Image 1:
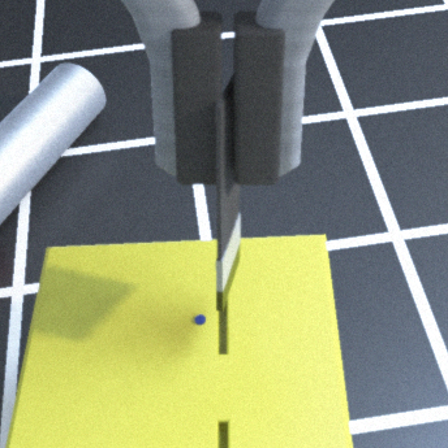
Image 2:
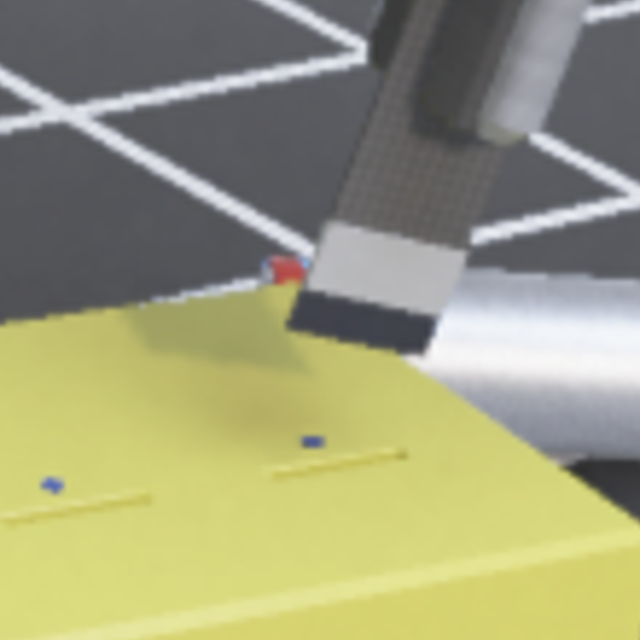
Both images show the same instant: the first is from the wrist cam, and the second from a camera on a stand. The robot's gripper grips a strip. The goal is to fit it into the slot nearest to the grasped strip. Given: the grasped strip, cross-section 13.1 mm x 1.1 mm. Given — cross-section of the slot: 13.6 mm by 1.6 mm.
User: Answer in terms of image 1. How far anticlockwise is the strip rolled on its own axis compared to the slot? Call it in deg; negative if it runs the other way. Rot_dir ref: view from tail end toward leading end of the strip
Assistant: -13
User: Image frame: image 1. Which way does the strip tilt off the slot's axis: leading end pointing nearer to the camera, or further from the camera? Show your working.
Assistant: Leading end at (228, 284)
30 mm back along its center line: (228, 124)
If it were straight, that would be at (215, 154)
The difference has a component of 33.0 px further from the camera
At about 4.86 px/mm, that's 33.0 / 4.86 = 6.8 mm
Its tail end leans asin(6.8 / 30) = 13° that way, so its leading end points nearer to the camera
So: Nearer
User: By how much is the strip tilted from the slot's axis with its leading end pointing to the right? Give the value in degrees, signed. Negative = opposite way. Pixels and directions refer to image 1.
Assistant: -5
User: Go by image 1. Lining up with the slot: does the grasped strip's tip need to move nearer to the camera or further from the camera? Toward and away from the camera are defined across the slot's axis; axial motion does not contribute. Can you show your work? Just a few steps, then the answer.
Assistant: Image 1: leading end at (228, 284), slot at (222, 319)
Image 2: leading end at (355, 343), slot at (337, 463)
Let g be the gap along the axis, d the offset away from image 1's camera, and s the offset to the right in image 1
s ≈ 1.7 mm
In image 1 it looks 5.5 mm out along the axis: 0.55 g + 0.83 d - 0.01 s = 5.5
In image 2 it looks 10.1 mm out along the axis: 0.91 g + 0.28 d - 0.31 s = 10.1
Solving: g = 12.1 mm, d = -1.4 mm
So: Further
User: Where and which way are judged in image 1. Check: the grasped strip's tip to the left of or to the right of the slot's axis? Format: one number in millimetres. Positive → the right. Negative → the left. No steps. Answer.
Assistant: 1.7
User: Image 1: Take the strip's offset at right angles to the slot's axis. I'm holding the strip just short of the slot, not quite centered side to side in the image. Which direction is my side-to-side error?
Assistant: Rightward.
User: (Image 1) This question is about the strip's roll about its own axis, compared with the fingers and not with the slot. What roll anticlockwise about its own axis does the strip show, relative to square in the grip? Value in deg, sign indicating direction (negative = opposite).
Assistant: -13
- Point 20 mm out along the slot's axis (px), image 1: (214, 248)
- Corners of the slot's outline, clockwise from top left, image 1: (217, 288), (226, 287), (227, 353), (217, 353)
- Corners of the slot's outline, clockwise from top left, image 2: (265, 470), (399, 448), (409, 455), (275, 478)
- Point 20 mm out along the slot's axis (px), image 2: (368, 245)
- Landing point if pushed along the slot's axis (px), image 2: (337, 474)
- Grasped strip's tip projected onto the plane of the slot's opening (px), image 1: (232, 325)
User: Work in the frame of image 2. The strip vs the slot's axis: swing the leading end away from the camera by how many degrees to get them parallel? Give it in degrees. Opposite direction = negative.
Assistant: 5
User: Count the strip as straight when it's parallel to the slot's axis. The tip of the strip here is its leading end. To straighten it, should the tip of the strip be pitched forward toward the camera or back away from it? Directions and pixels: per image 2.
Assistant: The tip should be pitched back away from the camera.
